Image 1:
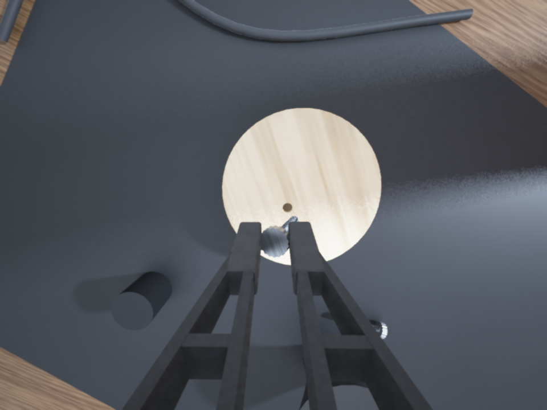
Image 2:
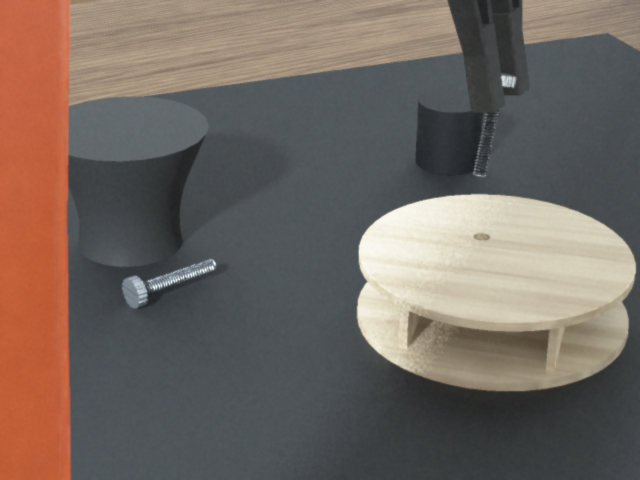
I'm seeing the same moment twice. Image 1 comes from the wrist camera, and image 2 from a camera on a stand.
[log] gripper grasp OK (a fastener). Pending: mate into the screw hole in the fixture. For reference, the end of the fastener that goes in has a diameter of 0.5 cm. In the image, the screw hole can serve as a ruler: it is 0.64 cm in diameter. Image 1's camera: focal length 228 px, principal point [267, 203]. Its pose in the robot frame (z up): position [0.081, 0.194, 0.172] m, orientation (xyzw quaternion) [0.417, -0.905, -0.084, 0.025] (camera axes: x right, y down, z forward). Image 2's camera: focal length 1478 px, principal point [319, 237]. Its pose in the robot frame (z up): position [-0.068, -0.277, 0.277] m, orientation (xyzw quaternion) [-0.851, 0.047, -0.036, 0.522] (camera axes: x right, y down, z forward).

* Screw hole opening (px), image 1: [287, 207]
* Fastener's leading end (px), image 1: [294, 220]
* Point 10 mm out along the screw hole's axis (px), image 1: [288, 211]
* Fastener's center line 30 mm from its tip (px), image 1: [279, 236]
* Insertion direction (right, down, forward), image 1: [0.03, -0.17, 0.98]
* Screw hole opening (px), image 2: [481, 236]
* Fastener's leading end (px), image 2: [479, 175]
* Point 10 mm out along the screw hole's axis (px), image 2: [483, 212]
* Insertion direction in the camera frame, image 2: [-0.01, 0.89, 0.45]
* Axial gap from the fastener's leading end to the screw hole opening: 26 mm
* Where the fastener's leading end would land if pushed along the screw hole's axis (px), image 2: [475, 237]
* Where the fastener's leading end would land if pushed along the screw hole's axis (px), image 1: [290, 210]
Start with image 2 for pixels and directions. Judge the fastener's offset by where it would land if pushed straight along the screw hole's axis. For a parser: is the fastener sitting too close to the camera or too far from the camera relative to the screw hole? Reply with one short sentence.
It is too close to the camera.
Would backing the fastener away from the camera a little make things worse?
No
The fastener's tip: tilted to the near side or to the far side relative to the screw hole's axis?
Near side
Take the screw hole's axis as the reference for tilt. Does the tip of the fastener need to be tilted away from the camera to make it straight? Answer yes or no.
yes
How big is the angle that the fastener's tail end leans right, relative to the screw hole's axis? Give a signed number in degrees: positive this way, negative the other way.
8
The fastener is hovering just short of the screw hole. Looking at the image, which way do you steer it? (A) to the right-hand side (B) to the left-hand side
A
